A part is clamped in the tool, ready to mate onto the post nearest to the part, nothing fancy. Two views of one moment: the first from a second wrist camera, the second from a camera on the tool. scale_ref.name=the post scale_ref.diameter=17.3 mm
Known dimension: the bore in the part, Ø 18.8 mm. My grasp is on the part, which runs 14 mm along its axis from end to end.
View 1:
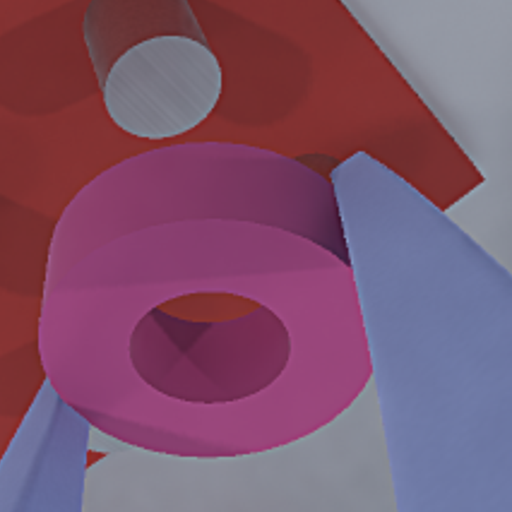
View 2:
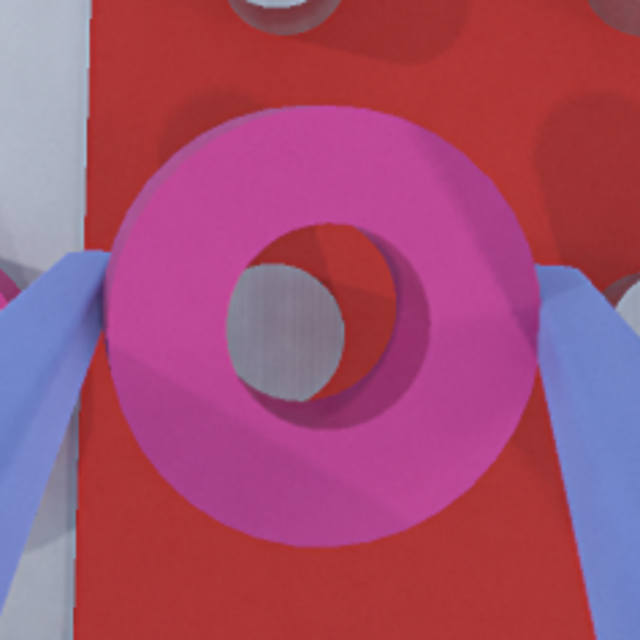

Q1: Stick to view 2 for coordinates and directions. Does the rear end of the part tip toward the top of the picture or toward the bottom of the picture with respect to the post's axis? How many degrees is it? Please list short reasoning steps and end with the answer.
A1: Leading end at x=303, y=306
10 mm back along its center line: x=321, y=320
If it were straight, that would be at x=300, y=306
The difference has a component of 13.9 px toward the bottom of the picture
At about 10.81 px/mm, that's 13.9 / 10.81 = 1.3 mm
Its rear end leans asin(1.3 / 10) = 7° that way, so its leading end points toward the top of the picture
Answer: 7 degrees down
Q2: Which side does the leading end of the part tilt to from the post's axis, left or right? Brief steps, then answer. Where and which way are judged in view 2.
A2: Leading end at x=303, y=306
10 mm back along its center line: x=321, y=320
If it were straight, that would be at x=300, y=306
The difference has a component of 20.8 px right
At about 10.73 px/mm, that's 20.8 / 10.73 = 1.9 mm
Its rear end leans asin(1.9 / 10) = 11° that way, so its leading end points left
Answer: Left
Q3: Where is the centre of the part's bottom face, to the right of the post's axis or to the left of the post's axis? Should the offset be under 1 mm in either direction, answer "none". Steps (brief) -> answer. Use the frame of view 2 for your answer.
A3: Leading end at x=303, y=306, post at x=272, y=335
Gap along the axis ≈ 33.7 mm
Pushed straight on, it lands at x=312, y=306
Its miss has a component of 40.0 px right
Scale that way ≈ 8.25 px/mm
Offset = 40.0 / 8.25 = 4.8 mm
Answer: Right
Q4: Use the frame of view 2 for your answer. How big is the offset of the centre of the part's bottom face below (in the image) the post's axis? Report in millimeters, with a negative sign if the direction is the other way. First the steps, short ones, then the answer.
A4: Leading end at x=303, y=306, post at x=272, y=335
Gap along the axis ≈ 33.7 mm
Pushed straight on, it lands at x=312, y=306
Its miss has a component of 28.9 px toward the top of the picture
Scale that way ≈ 8.32 px/mm
Offset = 28.9 / 8.32 = 3.5 mm
Answer: -3.5
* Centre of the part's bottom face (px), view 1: x=208, y=269
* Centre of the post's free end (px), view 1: x=163, y=88
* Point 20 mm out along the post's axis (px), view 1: x=195, y=167
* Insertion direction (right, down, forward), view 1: [-0.24, -0.50, 0.83]
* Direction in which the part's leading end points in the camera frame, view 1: [-0.01, -0.53, 0.85]
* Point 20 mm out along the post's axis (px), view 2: x=263, y=339
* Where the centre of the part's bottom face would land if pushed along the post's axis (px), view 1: x=152, y=122
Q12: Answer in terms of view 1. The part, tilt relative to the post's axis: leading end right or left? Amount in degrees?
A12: 13 degrees right
